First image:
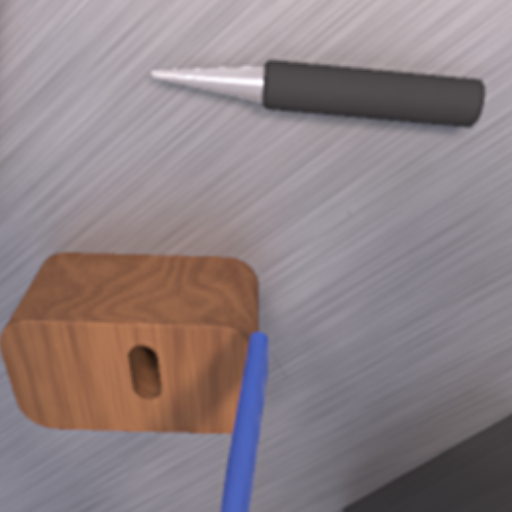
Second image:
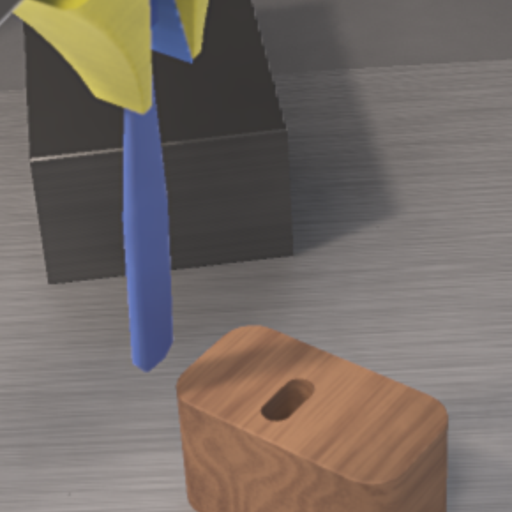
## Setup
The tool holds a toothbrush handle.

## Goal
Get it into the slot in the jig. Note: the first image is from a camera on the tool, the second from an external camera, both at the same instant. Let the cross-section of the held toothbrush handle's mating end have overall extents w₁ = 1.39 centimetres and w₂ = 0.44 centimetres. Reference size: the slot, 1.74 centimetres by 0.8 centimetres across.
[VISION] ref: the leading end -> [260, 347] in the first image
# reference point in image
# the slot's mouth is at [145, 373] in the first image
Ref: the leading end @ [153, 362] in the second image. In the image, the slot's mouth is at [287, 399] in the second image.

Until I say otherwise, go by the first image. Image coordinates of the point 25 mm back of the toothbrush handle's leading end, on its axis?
[250, 413]

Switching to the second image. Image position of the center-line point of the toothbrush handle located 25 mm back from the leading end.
[149, 285]

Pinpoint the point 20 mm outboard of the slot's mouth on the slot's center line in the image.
[284, 337]

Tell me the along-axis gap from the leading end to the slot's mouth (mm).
8

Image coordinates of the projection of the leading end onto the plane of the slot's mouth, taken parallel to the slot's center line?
[156, 387]

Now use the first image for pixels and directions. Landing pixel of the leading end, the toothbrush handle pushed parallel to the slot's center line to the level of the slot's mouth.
[261, 329]

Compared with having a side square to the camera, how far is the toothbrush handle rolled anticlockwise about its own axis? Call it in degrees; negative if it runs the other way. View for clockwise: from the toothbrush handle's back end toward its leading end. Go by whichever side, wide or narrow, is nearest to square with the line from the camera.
7

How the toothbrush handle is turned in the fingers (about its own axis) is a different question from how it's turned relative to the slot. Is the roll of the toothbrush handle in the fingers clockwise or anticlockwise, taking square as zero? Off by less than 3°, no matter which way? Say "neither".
neither

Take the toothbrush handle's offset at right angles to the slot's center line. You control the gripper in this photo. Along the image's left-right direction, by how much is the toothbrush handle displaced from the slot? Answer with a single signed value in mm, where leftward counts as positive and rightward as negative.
-27 mm

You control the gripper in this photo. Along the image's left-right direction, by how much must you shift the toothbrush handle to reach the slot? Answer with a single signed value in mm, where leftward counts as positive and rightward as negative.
+27 mm

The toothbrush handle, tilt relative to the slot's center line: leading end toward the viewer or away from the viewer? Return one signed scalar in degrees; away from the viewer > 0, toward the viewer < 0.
-1

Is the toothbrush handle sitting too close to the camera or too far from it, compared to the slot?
Too close

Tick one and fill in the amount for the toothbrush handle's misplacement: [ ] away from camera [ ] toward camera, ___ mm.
Toward camera, 20 mm

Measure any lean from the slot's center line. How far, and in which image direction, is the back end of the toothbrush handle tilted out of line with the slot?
3° to the left

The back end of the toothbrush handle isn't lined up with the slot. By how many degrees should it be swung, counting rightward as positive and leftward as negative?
+3°

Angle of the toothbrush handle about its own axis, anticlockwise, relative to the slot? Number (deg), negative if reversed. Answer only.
0
